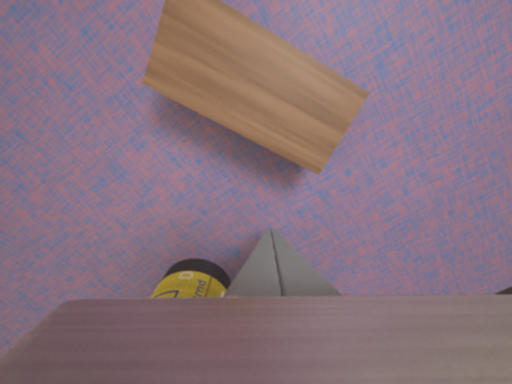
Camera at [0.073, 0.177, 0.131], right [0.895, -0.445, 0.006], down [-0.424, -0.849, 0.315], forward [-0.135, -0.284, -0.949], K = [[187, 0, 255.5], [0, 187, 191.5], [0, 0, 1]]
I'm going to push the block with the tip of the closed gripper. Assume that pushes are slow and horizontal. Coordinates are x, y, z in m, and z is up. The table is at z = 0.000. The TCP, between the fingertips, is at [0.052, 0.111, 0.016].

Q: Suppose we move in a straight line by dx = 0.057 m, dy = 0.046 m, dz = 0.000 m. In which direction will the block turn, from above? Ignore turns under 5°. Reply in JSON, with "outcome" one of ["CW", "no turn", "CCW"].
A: {"outcome": "CCW"}

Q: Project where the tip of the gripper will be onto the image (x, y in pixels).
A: [325, 134]

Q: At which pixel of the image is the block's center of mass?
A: [256, 93]

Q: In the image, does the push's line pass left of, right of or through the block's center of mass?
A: Right of it

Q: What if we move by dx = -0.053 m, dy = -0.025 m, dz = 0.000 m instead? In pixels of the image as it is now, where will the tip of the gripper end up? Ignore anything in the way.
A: [221, 285]

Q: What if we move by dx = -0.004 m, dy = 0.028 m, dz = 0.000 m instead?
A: [246, 202]
